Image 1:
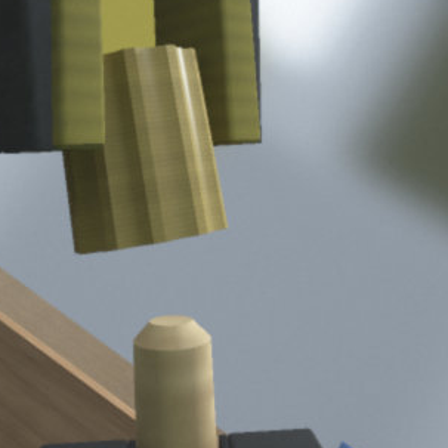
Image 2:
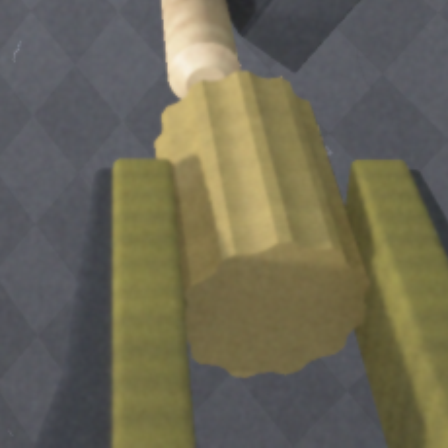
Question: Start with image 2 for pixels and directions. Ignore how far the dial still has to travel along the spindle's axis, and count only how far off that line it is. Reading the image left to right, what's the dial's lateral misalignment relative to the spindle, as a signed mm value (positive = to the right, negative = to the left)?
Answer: +2.3 mm
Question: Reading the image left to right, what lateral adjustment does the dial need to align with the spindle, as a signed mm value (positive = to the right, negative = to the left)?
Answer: -2.3 mm
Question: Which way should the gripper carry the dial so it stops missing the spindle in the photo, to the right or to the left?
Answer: It should carry it to the left.
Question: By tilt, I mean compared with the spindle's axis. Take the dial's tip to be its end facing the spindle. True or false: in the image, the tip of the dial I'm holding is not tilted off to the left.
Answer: False
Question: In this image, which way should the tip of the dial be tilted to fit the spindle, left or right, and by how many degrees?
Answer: Right, 2 degrees
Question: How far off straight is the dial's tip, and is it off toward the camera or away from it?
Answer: 8°, toward the camera
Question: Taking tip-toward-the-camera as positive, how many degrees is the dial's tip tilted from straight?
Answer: 8 degrees
